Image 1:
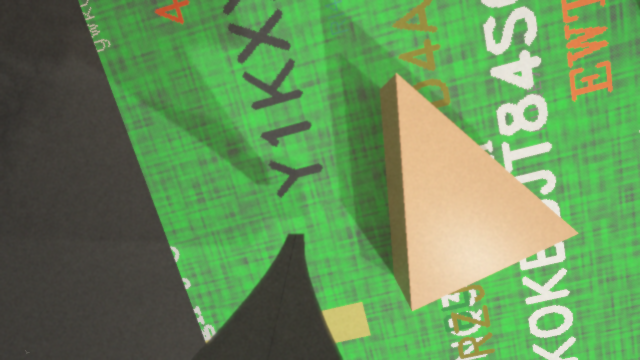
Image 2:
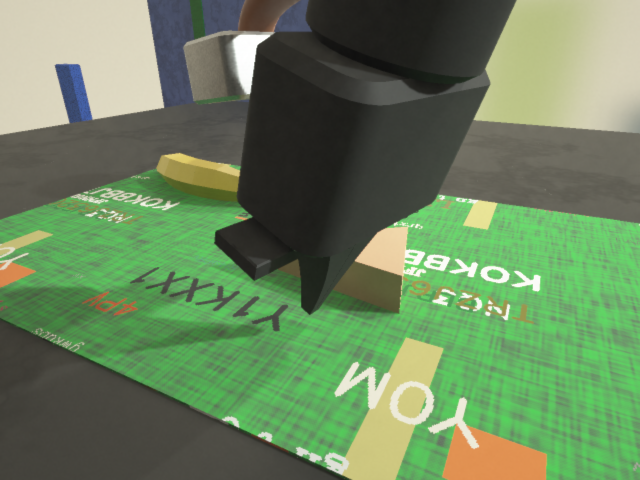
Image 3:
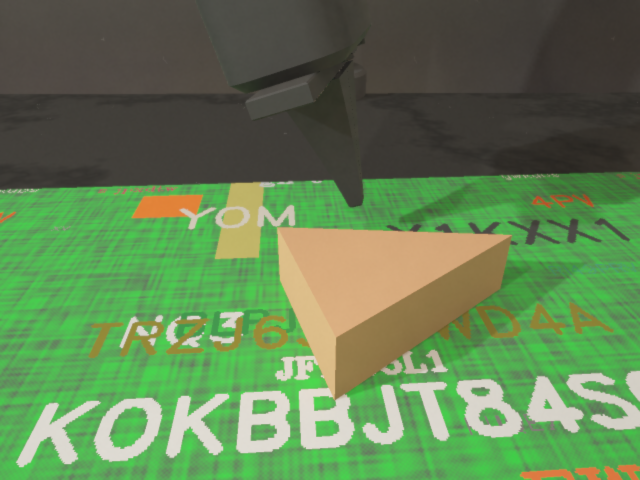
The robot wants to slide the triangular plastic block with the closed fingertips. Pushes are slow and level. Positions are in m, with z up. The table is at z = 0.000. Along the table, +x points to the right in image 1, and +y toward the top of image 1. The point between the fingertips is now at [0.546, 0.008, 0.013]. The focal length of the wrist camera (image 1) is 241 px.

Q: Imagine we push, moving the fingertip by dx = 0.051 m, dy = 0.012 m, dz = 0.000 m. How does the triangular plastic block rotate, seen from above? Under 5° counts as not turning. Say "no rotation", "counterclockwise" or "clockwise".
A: no rotation

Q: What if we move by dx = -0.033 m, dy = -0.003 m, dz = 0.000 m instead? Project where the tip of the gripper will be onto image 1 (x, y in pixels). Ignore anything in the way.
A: [209, 244]

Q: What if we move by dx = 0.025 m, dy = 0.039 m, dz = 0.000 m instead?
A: [368, 129]
